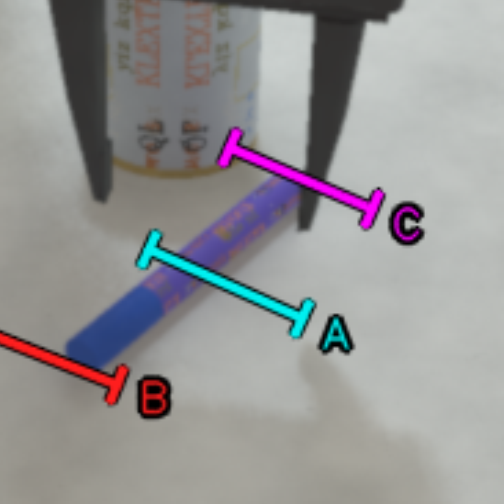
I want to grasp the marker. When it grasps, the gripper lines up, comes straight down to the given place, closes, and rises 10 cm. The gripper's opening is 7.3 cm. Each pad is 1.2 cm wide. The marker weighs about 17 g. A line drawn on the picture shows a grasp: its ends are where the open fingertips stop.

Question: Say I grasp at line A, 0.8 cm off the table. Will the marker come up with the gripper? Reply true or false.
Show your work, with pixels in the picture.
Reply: Open fingertips: [149, 249] and [302, 318]
Way in: clear.
The fingers overlap it by 0.8 cm from their tips.
Width at the pads: 1.5 cm
Once gripped, the pads press on it head-on.
Weight: about 17 g
Center of mass: [192, 266], 0.1 cm horizontally from the middle of where it's gripped
The pads can hold that.
Answer: true
